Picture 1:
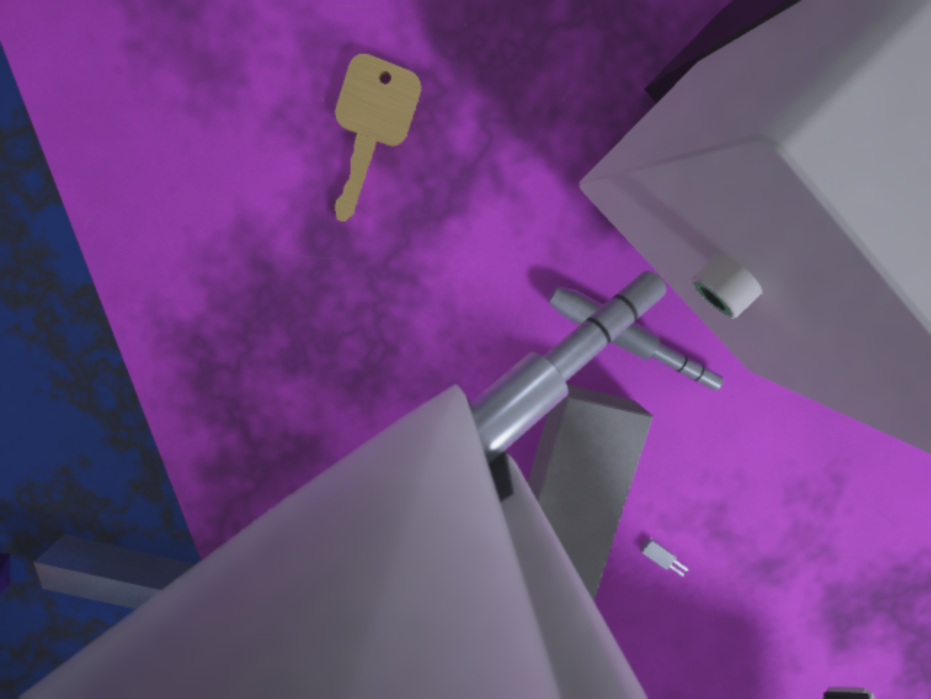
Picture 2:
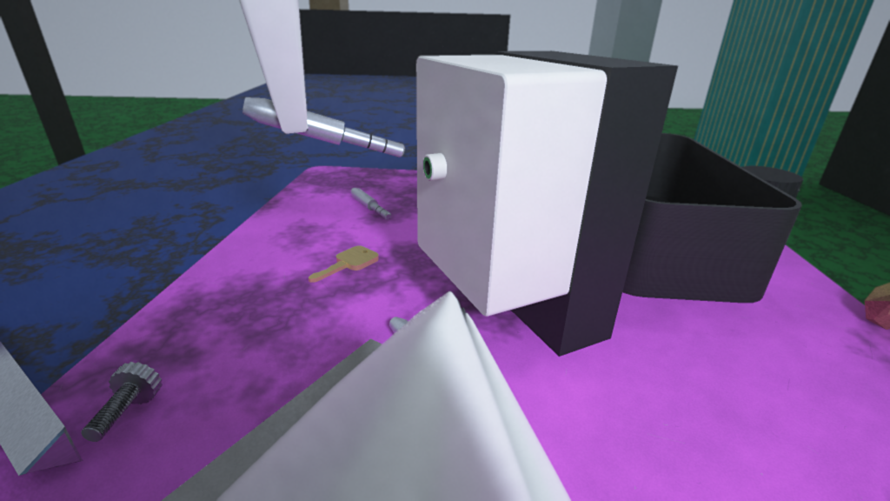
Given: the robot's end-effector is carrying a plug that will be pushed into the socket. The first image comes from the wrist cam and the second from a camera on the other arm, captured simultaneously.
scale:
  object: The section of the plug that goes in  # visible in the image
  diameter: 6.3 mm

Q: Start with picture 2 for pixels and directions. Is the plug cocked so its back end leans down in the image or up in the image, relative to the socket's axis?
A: up
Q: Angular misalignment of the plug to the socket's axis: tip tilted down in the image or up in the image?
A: down
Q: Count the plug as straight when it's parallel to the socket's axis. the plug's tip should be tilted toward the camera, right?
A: no
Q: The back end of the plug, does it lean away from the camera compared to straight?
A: Yes
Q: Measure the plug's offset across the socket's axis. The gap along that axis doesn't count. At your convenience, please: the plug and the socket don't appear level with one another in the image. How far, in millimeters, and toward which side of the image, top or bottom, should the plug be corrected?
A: Toward the bottom, 8.9 mm
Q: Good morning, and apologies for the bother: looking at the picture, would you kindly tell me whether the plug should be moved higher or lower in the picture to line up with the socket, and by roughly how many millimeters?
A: Lower, by 8.9 mm
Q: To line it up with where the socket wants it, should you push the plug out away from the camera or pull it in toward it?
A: Pull in
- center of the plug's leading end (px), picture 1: (656, 281)
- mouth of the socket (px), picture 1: (712, 298)
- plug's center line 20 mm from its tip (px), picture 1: (585, 341)
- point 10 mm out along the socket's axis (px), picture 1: (677, 332)
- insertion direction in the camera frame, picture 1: [0.70, -0.70, -0.10]
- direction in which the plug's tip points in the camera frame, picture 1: [0.75, -0.61, 0.26]
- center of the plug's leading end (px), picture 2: (403, 151)
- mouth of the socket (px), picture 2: (427, 167)
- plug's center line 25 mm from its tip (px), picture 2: (352, 136)
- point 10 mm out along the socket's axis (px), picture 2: (407, 170)
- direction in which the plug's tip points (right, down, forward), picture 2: [0.90, 0.18, 0.39]
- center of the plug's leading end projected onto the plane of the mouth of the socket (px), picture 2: (416, 149)
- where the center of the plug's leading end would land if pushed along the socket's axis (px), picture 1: (682, 255)
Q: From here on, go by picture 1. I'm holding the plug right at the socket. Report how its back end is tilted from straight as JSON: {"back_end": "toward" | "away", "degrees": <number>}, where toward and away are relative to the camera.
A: {"back_end": "toward", "degrees": 21.2}
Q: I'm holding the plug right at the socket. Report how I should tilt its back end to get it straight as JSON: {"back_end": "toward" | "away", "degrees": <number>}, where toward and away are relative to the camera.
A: {"back_end": "away", "degrees": 21.2}
